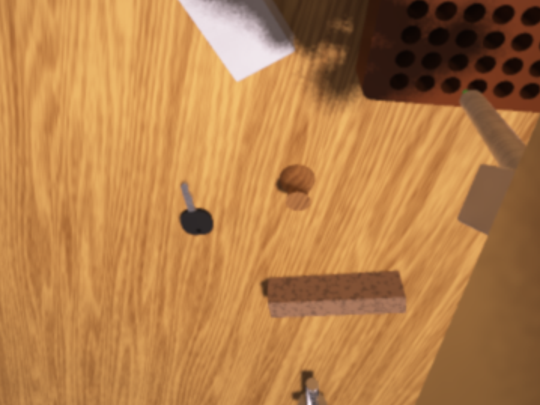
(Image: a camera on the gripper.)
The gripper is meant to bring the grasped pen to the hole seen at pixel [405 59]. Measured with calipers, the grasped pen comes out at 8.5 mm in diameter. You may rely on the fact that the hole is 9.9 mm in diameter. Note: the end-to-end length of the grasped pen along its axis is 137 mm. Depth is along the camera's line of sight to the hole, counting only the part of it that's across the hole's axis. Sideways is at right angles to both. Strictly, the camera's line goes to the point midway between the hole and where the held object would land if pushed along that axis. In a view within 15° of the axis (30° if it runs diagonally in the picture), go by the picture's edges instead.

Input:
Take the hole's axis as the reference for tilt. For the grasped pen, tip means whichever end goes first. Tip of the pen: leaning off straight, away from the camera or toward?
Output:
Away

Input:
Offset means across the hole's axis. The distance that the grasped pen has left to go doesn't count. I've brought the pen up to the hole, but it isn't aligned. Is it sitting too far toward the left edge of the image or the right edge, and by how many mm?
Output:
The right edge, 15 mm

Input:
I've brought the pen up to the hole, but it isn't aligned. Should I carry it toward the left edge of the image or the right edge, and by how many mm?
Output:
The left edge, 15 mm

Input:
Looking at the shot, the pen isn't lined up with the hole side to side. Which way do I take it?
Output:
Left
